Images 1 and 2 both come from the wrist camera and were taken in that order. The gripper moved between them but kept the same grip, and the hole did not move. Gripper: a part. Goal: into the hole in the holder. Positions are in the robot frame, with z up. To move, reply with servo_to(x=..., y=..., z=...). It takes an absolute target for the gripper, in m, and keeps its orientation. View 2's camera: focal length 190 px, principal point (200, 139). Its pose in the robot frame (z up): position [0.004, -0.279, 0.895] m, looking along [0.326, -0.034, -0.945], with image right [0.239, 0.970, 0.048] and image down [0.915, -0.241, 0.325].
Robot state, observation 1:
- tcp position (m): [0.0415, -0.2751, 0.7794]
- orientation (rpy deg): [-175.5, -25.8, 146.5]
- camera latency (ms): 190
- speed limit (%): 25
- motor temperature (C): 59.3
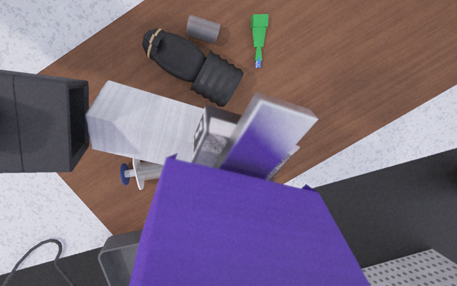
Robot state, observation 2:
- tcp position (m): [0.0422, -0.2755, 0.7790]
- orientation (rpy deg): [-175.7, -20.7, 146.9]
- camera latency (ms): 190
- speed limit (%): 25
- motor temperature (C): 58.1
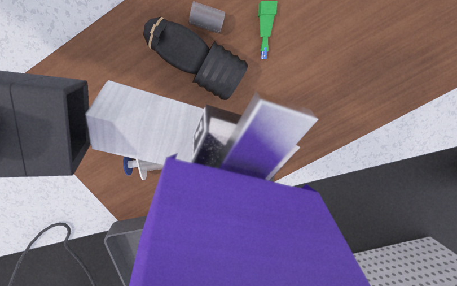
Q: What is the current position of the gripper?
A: [0.0422, -0.2755, 0.7790]

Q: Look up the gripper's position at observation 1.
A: [0.0415, -0.2751, 0.7794]
